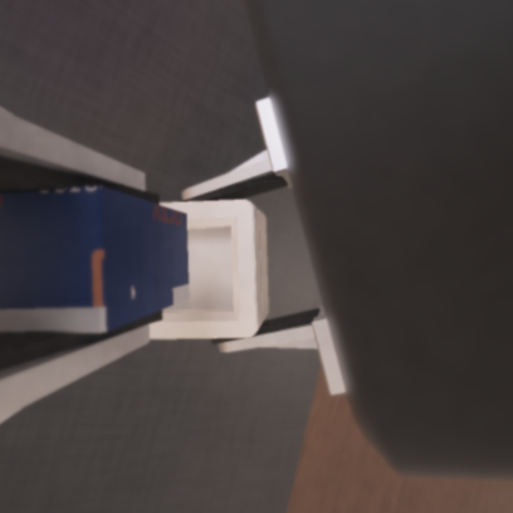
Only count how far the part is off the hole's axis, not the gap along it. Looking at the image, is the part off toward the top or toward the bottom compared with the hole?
It's off toward the top of the image.

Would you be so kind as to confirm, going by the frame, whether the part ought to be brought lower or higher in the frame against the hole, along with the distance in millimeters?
Lower, 3.3 mm
